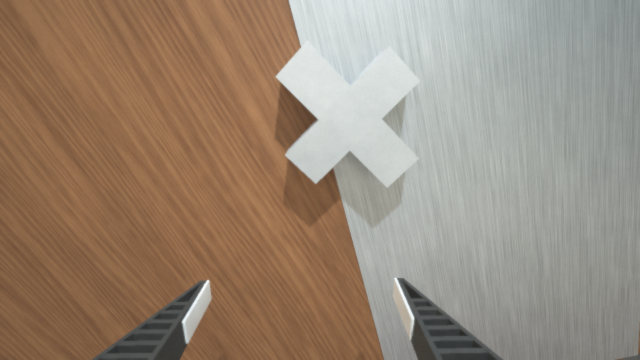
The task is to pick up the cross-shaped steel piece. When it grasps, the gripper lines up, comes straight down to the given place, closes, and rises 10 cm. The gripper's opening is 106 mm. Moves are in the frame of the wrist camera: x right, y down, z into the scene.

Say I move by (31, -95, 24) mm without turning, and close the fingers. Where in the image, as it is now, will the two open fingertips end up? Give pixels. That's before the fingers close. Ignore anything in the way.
(270, 133) and (430, 131)

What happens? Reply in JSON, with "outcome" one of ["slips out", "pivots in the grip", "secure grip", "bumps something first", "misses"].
{"outcome": "secure grip"}
